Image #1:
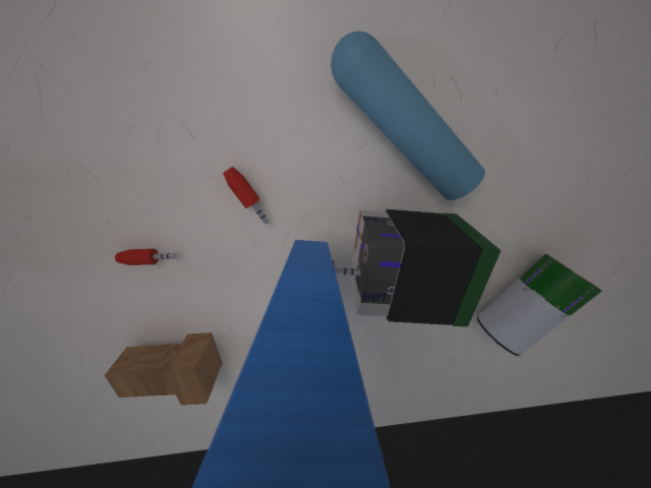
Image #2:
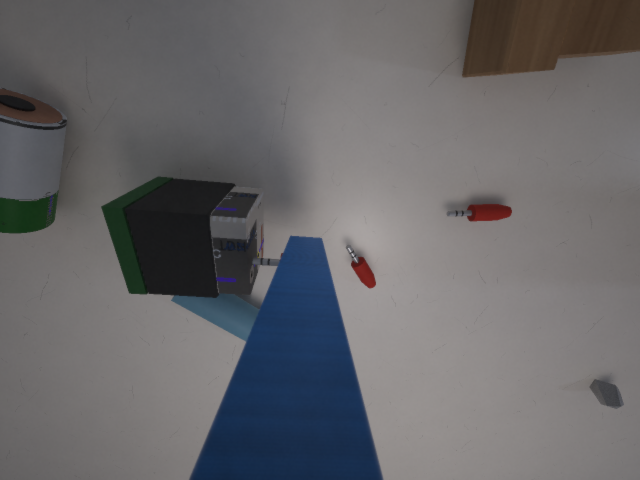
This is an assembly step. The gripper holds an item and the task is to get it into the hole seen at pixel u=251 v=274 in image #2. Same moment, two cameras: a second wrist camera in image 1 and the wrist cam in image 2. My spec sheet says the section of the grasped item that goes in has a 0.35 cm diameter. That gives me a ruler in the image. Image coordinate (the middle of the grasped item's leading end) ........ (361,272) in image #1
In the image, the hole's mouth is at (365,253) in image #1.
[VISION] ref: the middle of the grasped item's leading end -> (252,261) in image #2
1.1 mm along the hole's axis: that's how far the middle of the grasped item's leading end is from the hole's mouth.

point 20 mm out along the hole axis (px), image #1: (324,250)
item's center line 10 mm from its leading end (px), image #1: (341,270)
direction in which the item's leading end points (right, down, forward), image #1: [1.00, 0.07, 0.05]
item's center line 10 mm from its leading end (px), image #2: (272,262)
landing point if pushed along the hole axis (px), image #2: (250,260)
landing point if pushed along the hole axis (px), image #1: (363,272)

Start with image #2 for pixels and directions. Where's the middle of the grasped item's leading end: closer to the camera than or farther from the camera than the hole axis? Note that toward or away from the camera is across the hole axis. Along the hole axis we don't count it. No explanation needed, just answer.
closer

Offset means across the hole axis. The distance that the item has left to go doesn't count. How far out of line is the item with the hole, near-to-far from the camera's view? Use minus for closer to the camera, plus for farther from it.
-7.4 mm

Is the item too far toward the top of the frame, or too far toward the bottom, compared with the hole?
Too far toward the top

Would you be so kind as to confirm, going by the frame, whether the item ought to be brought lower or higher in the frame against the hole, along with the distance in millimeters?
Lower, 6.6 mm

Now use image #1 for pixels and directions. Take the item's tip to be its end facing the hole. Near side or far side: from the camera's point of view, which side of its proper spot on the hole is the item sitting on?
Far side
